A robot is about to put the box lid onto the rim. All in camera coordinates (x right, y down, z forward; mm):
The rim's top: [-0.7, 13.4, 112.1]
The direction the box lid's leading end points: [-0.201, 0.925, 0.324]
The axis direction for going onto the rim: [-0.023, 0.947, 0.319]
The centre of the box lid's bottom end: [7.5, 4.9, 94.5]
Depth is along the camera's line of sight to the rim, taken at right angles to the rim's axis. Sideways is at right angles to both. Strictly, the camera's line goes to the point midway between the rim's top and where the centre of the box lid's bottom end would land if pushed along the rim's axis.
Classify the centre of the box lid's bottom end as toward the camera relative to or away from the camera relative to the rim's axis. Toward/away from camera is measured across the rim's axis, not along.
toward
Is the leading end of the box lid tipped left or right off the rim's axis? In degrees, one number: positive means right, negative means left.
-10.3
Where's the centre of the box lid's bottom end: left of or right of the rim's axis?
right
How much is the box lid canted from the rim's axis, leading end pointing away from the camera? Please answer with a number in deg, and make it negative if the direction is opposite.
0.2
